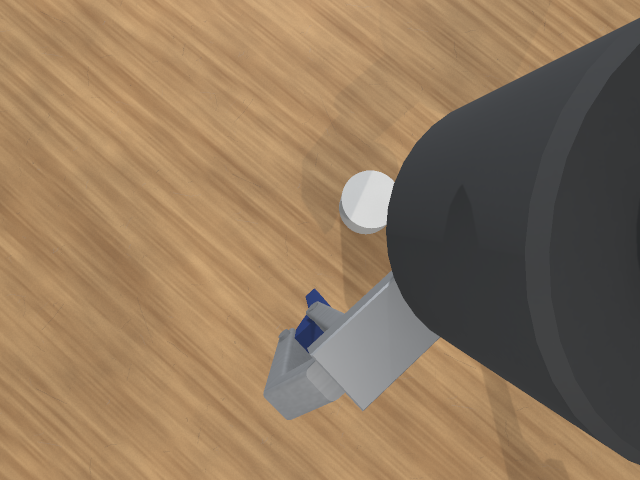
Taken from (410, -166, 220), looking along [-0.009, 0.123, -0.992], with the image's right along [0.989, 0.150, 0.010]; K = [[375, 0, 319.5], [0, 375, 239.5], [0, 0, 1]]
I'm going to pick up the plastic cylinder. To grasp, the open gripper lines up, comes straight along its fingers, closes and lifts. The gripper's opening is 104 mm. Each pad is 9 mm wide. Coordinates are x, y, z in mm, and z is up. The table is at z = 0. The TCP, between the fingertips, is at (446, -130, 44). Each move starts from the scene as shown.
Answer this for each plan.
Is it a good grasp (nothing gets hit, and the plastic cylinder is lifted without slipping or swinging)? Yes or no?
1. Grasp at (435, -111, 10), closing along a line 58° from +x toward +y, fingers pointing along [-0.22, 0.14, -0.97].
Yes
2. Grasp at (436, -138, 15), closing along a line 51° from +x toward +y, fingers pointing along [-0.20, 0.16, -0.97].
No
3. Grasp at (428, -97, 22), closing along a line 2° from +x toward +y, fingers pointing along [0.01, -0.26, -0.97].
No
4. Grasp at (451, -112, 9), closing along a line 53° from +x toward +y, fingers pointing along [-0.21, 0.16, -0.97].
No
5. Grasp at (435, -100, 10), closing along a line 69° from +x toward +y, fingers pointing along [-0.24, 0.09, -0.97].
Yes
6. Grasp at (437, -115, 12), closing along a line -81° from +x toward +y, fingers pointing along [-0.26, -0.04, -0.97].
Yes
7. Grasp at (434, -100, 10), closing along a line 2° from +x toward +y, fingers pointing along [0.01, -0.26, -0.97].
No
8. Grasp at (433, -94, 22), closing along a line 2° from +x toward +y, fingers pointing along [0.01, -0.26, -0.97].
No
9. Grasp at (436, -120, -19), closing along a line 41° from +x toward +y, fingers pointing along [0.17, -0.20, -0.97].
No
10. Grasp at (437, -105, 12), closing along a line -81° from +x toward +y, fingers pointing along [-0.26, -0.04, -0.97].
Yes
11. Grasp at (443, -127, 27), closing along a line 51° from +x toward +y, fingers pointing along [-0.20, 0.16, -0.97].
No
